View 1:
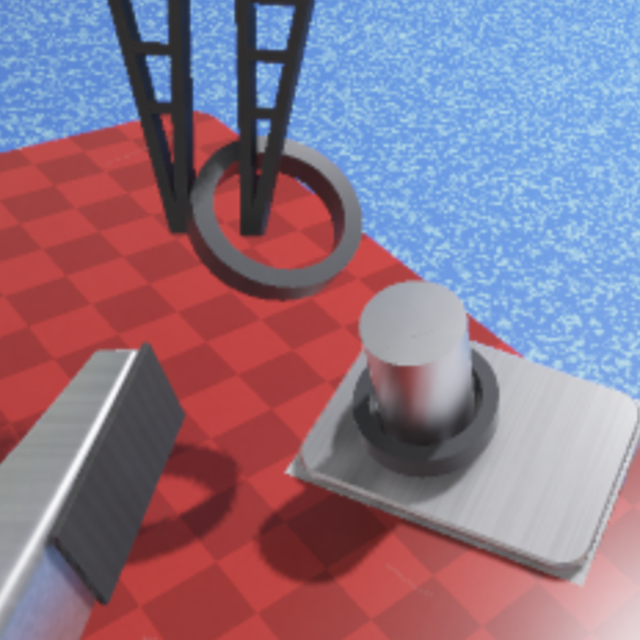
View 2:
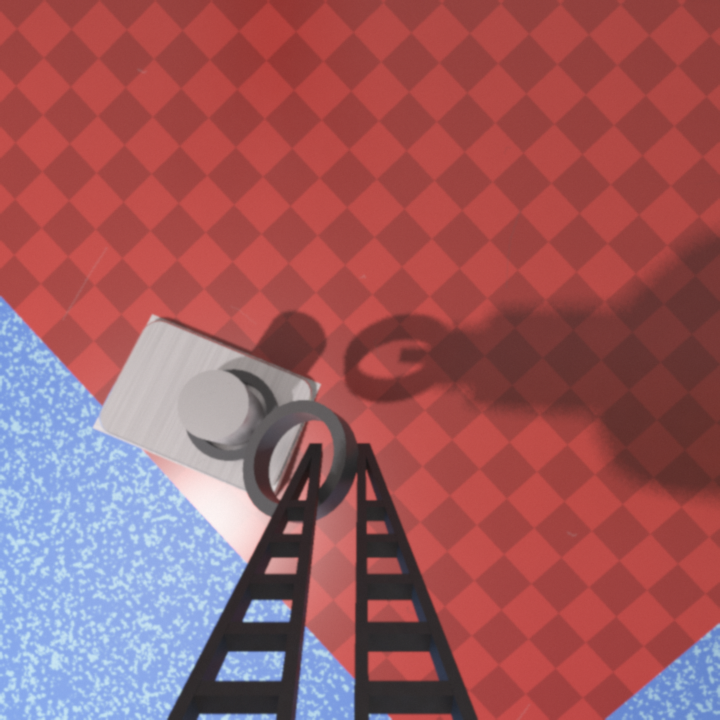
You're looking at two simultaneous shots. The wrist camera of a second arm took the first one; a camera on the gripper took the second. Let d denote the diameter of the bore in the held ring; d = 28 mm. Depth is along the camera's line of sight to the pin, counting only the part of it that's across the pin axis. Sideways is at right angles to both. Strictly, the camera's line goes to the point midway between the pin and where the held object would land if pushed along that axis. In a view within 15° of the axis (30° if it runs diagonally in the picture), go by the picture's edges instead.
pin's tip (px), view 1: x=413, y=321
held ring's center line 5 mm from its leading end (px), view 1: x=277, y=216
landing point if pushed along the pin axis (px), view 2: x=308, y=463
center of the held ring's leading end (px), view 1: x=272, y=226
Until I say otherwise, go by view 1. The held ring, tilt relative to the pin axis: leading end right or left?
left
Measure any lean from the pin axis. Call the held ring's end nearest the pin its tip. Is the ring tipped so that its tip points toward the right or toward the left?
Its tip points toward the left.
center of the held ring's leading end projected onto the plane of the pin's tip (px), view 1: x=281, y=254
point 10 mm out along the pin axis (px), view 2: x=206, y=400
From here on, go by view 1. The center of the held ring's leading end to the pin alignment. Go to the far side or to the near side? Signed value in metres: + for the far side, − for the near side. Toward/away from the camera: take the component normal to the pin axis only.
-0.0286
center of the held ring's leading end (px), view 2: x=306, y=463
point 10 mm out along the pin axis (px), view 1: x=408, y=293
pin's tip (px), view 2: x=213, y=404
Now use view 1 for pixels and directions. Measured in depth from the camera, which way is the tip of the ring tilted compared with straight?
Away from the camera
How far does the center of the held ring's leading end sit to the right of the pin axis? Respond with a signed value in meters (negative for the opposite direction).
-0.0244
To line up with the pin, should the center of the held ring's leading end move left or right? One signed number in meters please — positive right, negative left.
0.0244
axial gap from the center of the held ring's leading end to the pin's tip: 0.0094 m
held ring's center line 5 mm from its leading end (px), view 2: x=298, y=459
